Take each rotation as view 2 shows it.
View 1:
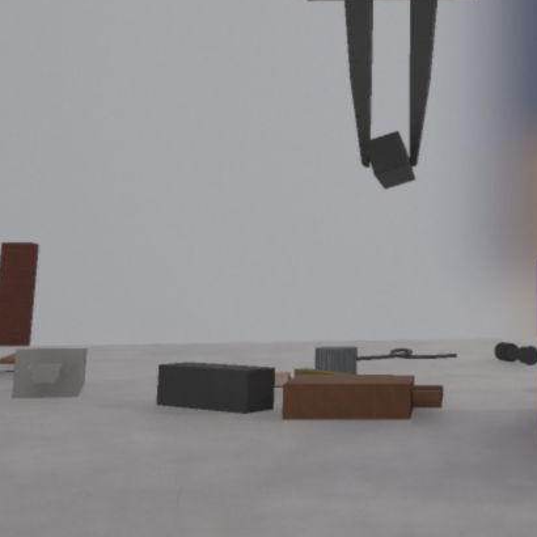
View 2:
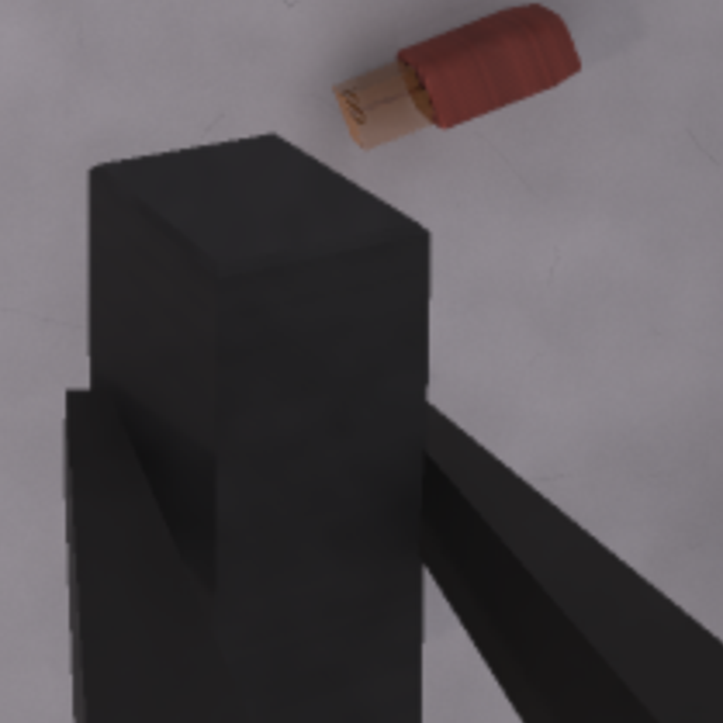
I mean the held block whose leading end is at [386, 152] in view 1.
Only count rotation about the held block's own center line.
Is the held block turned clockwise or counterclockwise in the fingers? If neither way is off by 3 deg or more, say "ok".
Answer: Counterclockwise
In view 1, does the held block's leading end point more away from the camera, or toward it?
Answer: Toward
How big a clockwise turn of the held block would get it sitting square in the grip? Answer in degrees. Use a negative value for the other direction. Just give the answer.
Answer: 18
